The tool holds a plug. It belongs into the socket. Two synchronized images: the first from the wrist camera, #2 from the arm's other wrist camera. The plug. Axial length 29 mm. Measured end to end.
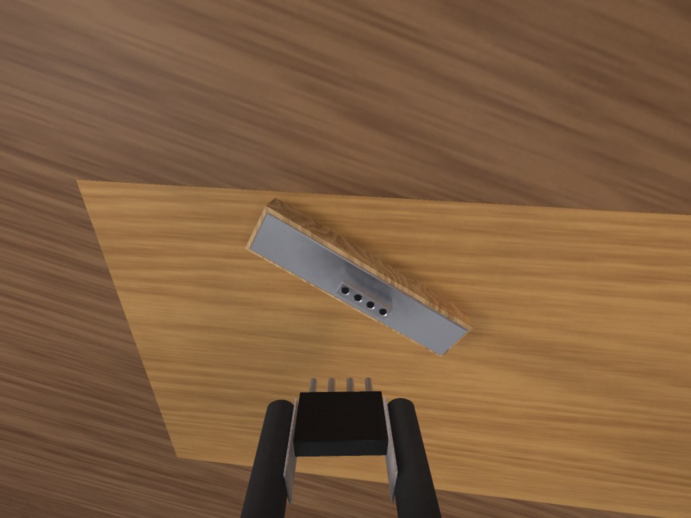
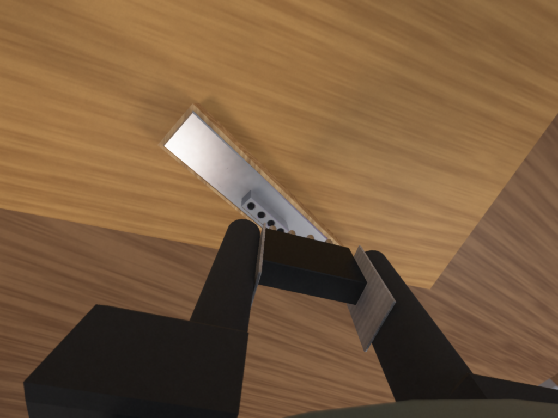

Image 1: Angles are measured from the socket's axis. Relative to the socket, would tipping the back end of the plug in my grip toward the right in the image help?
No
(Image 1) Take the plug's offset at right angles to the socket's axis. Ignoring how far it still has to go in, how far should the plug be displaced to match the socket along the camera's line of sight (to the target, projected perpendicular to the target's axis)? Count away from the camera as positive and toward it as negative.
-15.8 mm
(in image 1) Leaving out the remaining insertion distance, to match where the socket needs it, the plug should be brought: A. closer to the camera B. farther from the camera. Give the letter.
A
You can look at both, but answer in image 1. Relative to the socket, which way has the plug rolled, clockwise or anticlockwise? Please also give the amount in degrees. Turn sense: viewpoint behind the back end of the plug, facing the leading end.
31° anticlockwise
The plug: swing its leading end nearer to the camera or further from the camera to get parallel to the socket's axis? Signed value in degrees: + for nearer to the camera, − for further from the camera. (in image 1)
-1
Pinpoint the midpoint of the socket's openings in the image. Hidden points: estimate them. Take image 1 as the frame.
[364, 301]
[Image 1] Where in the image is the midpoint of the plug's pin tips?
[340, 380]
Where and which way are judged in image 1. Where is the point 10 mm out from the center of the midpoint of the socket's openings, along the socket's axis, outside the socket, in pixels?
[363, 313]
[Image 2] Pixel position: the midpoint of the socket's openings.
[266, 219]
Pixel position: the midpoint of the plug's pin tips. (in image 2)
[300, 235]
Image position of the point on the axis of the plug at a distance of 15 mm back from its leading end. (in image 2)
[305, 256]
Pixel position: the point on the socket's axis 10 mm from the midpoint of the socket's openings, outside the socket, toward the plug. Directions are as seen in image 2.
[267, 228]
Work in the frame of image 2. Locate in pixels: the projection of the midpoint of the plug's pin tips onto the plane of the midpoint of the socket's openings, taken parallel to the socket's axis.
[287, 198]
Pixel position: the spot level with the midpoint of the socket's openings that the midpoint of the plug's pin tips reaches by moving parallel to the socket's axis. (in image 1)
[348, 323]
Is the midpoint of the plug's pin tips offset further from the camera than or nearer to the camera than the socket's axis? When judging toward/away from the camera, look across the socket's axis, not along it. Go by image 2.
Nearer
